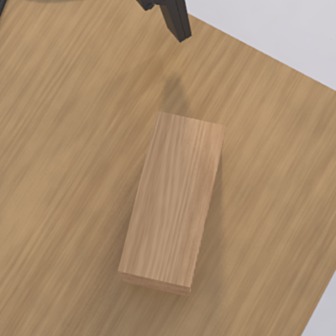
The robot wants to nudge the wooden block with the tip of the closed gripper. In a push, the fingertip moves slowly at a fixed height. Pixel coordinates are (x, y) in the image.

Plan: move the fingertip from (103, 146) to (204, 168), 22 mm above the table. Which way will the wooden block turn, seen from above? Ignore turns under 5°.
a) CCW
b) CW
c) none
b
